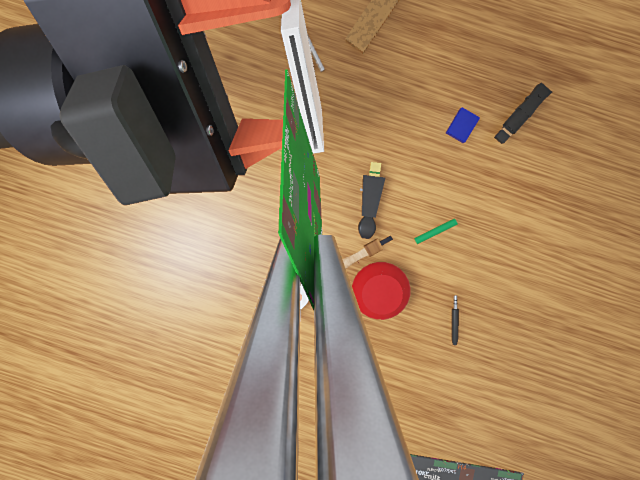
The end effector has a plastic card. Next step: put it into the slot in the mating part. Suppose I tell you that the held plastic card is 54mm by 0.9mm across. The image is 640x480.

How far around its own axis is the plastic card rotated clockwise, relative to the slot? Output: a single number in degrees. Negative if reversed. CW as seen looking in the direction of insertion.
-3
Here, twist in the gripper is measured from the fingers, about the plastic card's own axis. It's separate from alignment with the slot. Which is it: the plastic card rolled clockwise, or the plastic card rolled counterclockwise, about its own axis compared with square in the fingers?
Counterclockwise
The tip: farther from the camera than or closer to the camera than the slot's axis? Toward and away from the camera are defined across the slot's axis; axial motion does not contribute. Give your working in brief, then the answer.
Tip at (304, 127), slot at (305, 98)
Gap along the axis ≈ 11.8 mm
Pushed straight in, it lands at (304, 112)
Its miss has a component of 13.7 px farther from the camera
Scale that way ≈ 2.02 px/mm
Offset = 13.7 / 2.02 = 6.8 mm
So: Farther
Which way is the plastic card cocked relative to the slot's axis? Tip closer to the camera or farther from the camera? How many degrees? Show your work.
Tip at (304, 127)
50 mm back along its center line: (305, 208)
If it were straight, that would be at (305, 208)
The difference has a component of 0.1 px farther from the camera
At about 2.03 px/mm, that's 0.1 / 2.03 = 0.0 mm
Its back end leans asin(0.0 / 50) = 0° that way
So: 0 degrees
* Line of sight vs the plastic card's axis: 34 degrees
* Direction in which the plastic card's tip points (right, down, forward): [-0.03, -0.75, 0.66]
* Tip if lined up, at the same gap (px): (305, 113)
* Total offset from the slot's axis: 6.8 mm
